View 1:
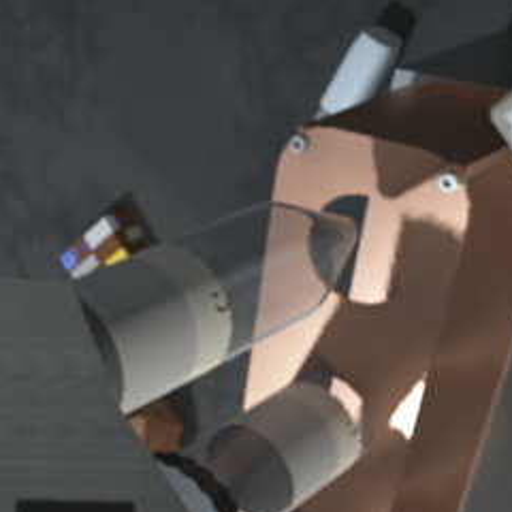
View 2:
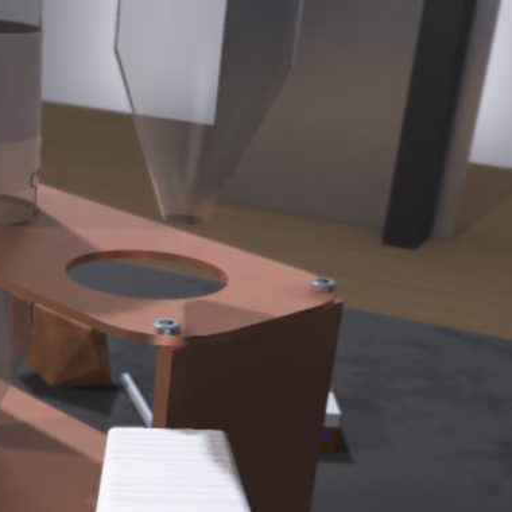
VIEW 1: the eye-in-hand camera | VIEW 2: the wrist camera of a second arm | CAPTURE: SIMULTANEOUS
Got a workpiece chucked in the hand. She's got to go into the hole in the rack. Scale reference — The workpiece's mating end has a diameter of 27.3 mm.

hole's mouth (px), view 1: (358, 250)
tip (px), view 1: (344, 231)
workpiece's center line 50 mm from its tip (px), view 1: (200, 298)
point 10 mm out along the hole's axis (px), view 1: (335, 262)
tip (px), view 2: (184, 219)
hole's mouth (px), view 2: (147, 273)
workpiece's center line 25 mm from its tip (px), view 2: (203, 54)
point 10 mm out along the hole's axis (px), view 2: (151, 215)
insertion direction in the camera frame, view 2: [-0.06, 0.89, 0.46]
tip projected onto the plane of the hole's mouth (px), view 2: (178, 289)
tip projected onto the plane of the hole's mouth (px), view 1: (372, 217)
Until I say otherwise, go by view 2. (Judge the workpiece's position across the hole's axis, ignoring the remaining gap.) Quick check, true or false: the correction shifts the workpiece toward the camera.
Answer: False
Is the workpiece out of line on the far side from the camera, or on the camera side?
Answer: On the camera side, 7.7 mm.
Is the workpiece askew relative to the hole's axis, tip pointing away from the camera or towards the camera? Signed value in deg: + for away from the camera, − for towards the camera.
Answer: -1.3
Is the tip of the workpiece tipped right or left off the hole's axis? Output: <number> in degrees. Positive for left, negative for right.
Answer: 1.4
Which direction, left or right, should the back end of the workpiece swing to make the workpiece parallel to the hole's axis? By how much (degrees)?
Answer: left, 1.4°
